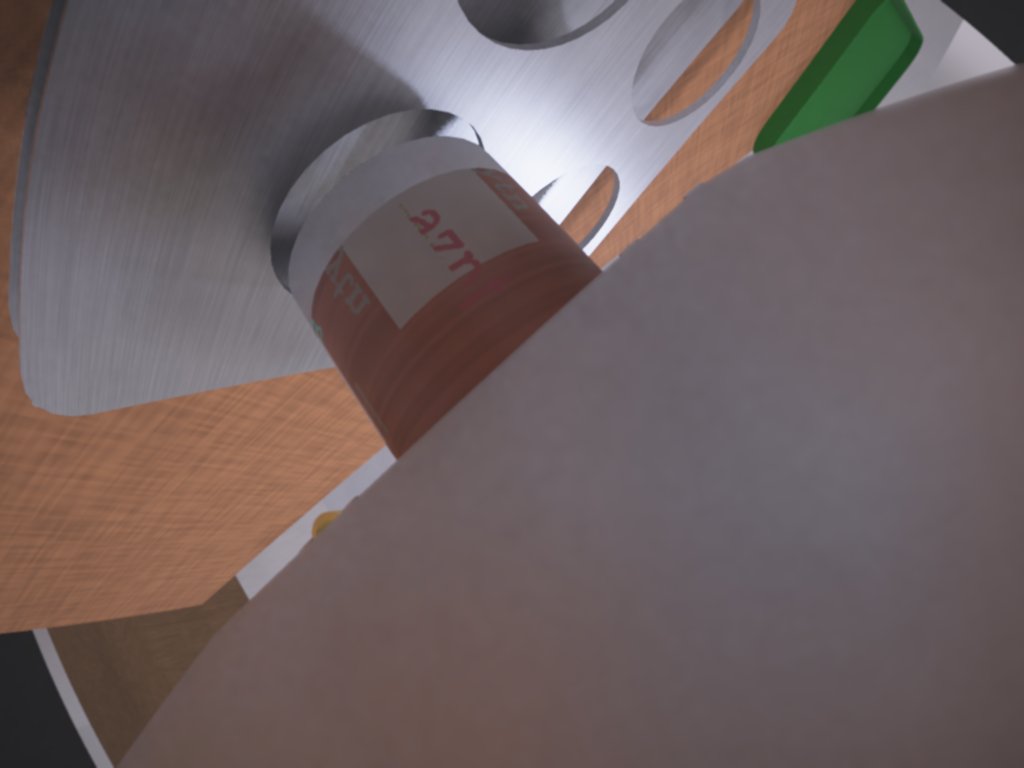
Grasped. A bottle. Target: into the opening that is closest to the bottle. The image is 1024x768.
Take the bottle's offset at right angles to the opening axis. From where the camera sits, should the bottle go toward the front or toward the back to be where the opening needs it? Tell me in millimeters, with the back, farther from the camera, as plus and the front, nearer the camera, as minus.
+4 mm

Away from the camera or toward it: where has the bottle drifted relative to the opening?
Toward it
